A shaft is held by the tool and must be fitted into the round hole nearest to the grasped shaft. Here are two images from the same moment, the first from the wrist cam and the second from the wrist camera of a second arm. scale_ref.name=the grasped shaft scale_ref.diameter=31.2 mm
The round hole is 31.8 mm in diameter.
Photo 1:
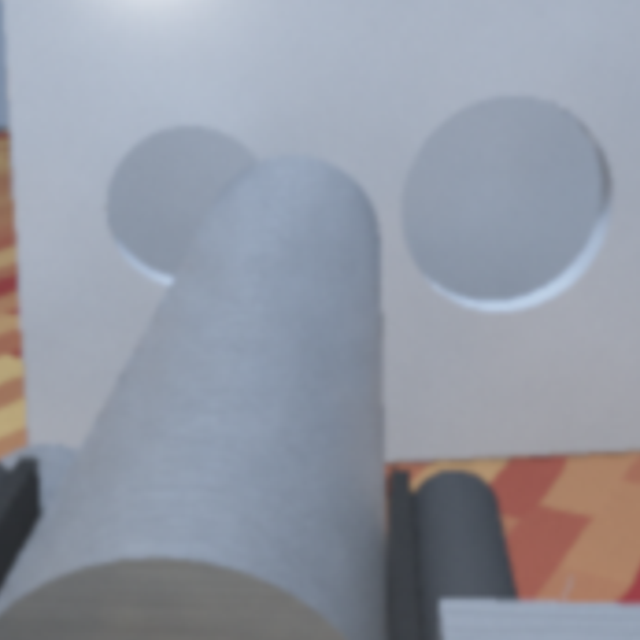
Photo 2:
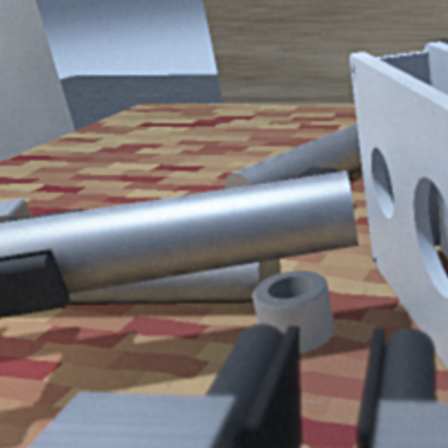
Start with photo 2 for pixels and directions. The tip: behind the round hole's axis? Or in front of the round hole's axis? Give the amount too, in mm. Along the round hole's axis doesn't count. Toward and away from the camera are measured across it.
15.7 mm in front
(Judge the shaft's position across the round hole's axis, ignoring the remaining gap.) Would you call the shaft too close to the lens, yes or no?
Yes
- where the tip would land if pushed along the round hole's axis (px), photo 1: (283, 216)
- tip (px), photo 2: (352, 208)
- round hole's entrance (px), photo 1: (191, 208)
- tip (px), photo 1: (294, 240)
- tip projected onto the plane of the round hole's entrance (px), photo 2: (395, 199)
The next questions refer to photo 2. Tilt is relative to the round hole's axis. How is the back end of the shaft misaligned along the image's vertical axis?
Tilted up
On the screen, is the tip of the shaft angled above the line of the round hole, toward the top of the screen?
No
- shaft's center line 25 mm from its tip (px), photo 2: (291, 218)
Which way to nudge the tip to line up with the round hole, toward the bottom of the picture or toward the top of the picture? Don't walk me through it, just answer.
up
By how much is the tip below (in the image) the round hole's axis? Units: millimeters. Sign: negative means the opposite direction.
8.5
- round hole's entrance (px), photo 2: (381, 182)
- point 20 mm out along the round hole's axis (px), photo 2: (337, 191)
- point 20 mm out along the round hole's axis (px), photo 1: (194, 232)
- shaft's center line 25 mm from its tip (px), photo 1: (284, 281)
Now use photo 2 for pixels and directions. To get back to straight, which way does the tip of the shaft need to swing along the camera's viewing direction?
Away from the camera
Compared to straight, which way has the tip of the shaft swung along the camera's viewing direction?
Toward the camera
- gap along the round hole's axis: 18.6 mm
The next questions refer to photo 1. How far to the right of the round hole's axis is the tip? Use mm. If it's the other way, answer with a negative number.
17.7
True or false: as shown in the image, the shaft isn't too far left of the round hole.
True
